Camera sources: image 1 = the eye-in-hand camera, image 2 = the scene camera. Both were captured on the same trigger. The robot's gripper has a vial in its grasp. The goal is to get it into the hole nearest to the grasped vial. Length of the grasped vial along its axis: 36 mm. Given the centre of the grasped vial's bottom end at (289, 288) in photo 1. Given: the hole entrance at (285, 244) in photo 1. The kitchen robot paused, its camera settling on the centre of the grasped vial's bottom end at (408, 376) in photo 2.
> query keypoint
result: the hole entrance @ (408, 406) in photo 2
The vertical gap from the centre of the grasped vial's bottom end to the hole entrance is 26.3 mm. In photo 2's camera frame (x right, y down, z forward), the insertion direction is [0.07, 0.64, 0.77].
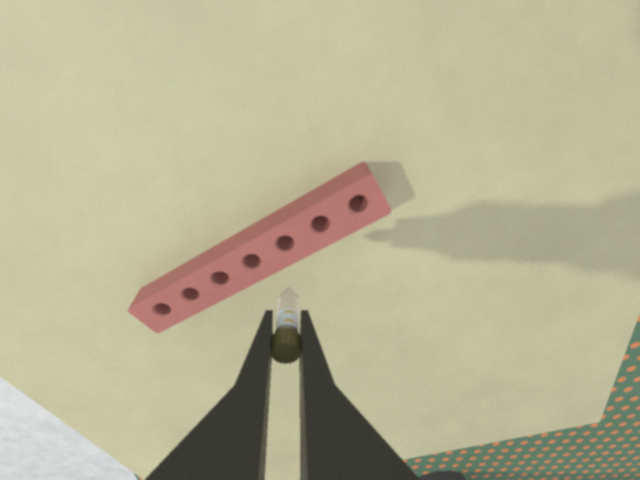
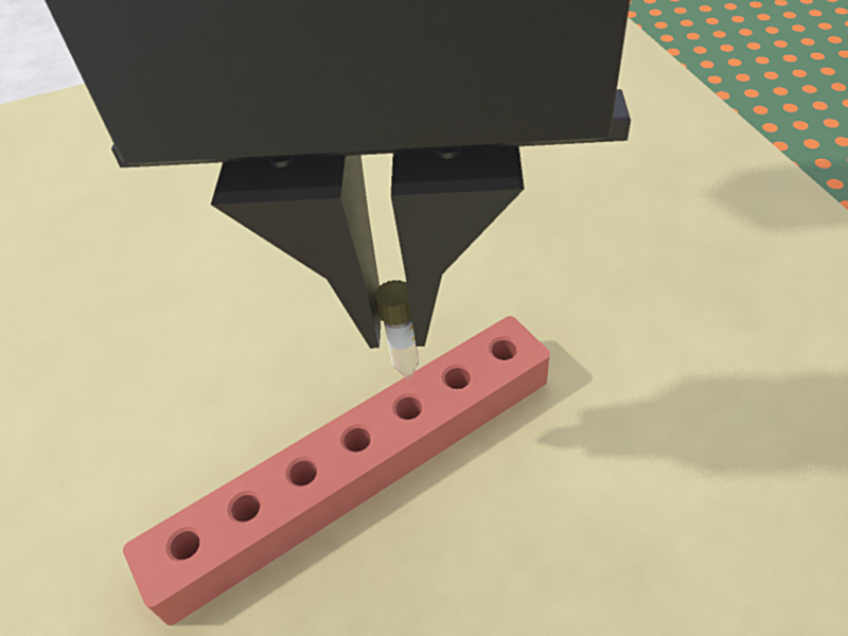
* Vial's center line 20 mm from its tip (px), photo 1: (287, 320)
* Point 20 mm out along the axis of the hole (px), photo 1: (284, 268)
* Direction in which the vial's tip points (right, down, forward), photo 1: [-0.03, -0.49, 0.87]
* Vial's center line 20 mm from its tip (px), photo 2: (400, 333)
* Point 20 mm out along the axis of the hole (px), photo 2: (403, 372)
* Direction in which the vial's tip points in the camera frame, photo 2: [0.10, 0.68, 0.73]
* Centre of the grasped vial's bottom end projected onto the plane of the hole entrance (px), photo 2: (415, 421)
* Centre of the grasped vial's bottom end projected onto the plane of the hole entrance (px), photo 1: (289, 253)
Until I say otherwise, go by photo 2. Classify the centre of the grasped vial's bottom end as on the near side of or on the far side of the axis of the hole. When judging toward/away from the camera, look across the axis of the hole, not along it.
Near side
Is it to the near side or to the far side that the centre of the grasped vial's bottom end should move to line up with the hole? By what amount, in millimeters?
6 mm to the far side
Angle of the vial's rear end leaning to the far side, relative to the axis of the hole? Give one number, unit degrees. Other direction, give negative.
4
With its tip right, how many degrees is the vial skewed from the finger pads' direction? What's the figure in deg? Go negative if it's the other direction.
1
